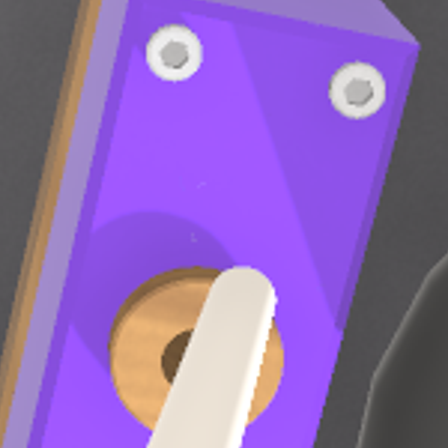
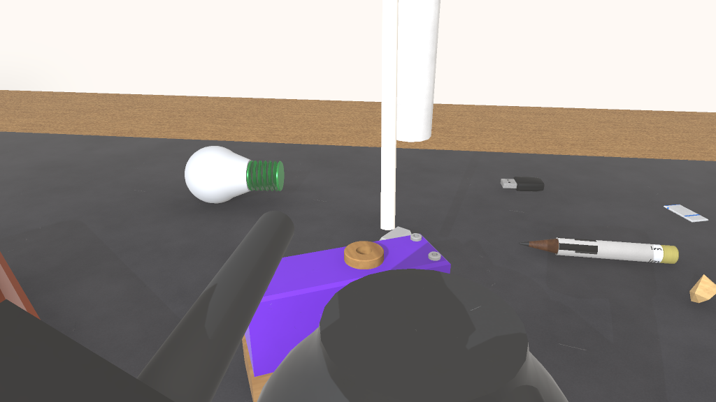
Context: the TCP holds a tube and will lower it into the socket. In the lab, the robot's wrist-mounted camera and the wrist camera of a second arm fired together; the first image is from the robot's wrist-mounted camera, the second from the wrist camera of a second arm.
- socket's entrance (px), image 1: (196, 362)
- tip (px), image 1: (242, 299)
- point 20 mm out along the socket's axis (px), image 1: (213, 436)
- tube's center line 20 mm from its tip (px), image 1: (226, 349)
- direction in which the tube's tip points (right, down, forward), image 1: [0.21, -0.17, 0.96]
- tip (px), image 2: (387, 227)
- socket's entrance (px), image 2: (364, 250)
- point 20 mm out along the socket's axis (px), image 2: (364, 210)
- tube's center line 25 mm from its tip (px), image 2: (388, 172)
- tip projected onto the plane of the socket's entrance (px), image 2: (387, 247)
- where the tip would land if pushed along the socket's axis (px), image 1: (232, 267)
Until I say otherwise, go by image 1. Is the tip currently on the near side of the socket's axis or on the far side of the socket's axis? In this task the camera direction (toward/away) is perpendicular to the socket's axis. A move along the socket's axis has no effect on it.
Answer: near side
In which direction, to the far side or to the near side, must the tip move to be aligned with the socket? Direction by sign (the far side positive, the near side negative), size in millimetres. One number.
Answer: 9.0
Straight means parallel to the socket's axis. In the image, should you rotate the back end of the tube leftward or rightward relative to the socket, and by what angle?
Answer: Rightward, 8°
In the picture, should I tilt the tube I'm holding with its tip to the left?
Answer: Yes
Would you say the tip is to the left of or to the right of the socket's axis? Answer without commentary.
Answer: right
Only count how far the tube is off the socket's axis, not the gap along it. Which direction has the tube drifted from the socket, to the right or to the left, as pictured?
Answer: It has drifted to the right.
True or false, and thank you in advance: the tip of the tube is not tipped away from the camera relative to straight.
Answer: False
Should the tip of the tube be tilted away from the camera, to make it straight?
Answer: No
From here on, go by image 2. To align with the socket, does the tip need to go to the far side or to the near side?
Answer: near side
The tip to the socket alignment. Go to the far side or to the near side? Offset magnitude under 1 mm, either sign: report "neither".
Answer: near side
